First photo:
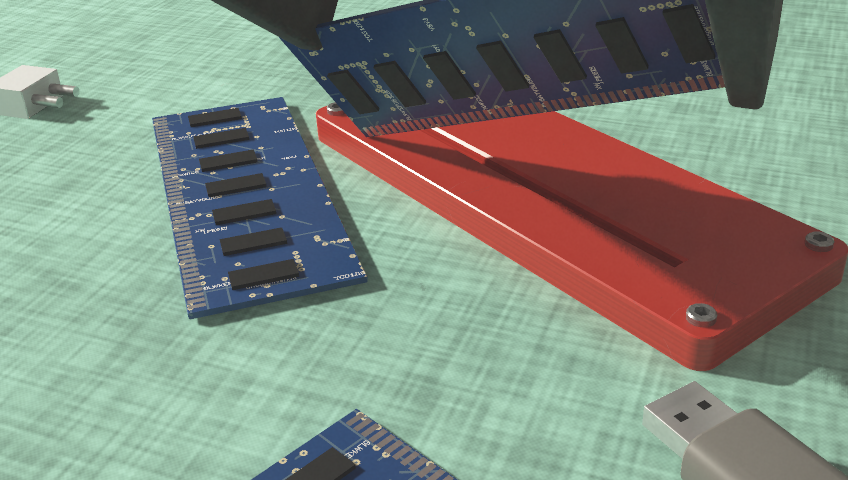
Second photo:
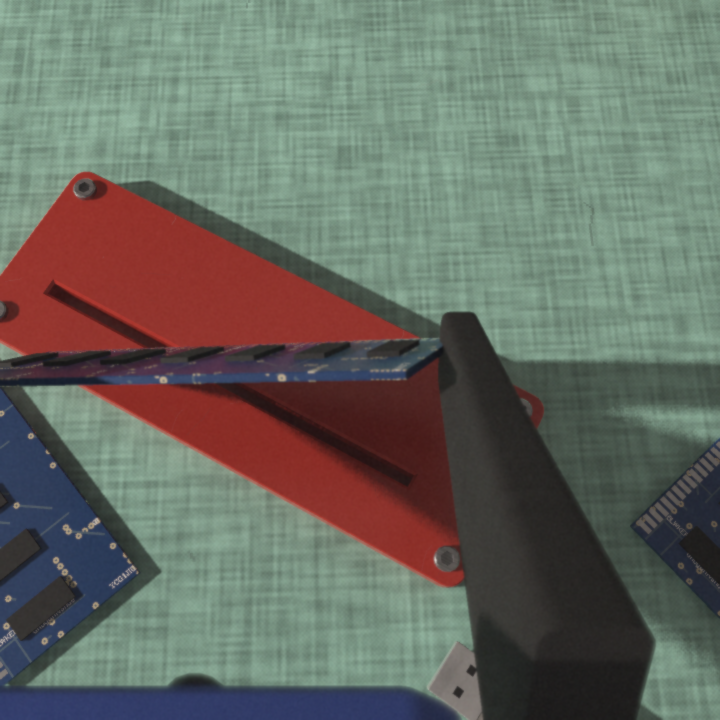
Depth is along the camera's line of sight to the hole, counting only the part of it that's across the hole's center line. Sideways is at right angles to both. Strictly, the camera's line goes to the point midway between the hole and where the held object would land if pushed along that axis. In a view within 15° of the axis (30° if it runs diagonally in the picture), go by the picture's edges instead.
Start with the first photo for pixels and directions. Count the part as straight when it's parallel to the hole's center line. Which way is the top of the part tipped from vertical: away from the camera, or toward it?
toward

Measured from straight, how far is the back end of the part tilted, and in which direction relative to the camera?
21°, toward the camera

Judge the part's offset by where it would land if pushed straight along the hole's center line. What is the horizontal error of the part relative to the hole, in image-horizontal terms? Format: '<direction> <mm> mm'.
right 5.5 mm

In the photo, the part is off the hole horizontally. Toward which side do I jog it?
The left side

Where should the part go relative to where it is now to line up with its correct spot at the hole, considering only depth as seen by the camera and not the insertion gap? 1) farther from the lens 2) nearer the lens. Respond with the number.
2

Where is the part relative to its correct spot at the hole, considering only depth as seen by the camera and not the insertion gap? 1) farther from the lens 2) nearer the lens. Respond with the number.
1

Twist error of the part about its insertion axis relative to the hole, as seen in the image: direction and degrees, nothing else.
counterclockwise 28°

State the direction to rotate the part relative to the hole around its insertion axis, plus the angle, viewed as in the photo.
clockwise, 28°

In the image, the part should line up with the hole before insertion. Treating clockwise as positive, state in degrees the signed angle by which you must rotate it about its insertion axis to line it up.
+28°

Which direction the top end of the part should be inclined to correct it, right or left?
It should be inclined to the right.

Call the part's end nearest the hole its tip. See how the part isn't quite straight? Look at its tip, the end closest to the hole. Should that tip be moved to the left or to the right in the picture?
Left
